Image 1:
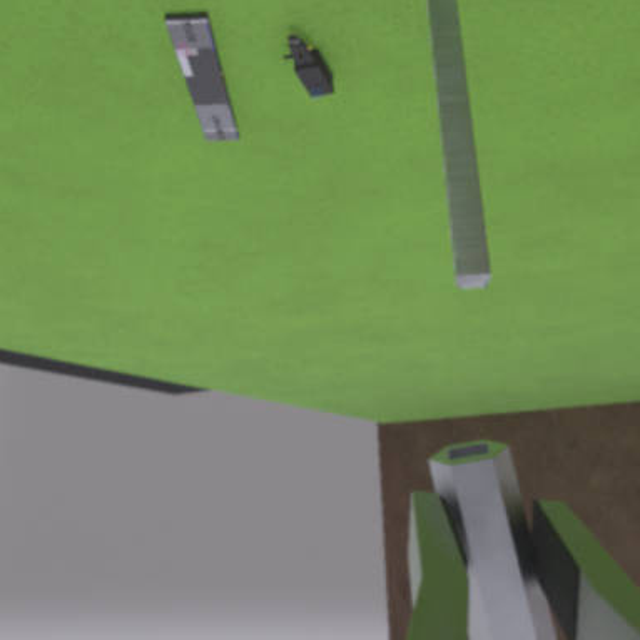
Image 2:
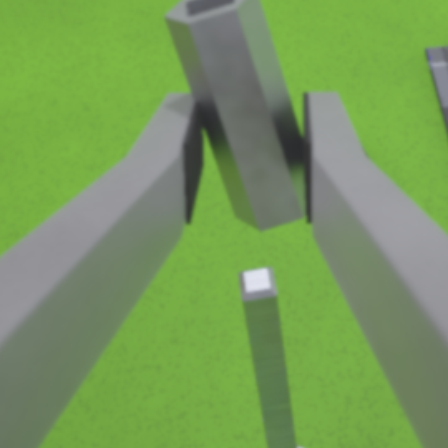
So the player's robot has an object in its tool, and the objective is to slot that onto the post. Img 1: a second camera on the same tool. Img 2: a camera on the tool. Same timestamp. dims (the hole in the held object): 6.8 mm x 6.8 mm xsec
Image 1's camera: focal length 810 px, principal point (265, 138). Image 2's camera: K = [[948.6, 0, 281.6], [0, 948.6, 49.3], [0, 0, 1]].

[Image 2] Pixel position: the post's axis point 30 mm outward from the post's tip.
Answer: (239, 166)
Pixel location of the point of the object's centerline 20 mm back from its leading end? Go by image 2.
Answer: (239, 90)
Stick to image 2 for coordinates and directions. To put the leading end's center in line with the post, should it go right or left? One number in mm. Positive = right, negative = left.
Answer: -5.0
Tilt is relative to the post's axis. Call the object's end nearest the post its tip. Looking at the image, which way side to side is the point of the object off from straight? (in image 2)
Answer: Right
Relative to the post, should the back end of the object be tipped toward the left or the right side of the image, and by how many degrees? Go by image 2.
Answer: Toward the right side, 10 degrees
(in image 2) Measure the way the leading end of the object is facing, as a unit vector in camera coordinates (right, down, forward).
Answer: [0.27, 0.88, 0.38]
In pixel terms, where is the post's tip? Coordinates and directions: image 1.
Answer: (473, 284)
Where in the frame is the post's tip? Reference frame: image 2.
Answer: (256, 280)
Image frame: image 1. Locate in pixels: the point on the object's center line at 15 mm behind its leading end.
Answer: (490, 546)
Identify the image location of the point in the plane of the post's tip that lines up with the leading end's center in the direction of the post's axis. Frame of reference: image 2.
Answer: (291, 321)
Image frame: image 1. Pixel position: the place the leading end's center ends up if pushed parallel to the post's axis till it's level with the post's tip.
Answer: (449, 271)
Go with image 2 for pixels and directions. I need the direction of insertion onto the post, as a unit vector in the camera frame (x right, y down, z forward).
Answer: [0.07, 0.75, 0.65]
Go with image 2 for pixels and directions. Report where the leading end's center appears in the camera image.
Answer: (277, 205)
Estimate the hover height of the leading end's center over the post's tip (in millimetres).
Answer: 30.5
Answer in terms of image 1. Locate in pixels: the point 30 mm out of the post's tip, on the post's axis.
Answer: (492, 453)
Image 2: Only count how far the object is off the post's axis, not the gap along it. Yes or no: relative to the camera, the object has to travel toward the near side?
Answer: No
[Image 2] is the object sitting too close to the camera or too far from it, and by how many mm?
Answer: too close to the camera, 9.4 mm
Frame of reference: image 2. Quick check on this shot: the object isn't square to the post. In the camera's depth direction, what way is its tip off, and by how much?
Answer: Toward the camera, 18°
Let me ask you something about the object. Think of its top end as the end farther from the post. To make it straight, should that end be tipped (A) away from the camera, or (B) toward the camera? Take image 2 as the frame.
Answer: B
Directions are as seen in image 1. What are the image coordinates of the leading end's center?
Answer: (467, 451)
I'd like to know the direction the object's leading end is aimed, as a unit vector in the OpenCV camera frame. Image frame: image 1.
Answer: [-0.21, -0.97, 0.16]
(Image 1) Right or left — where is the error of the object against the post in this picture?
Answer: Left
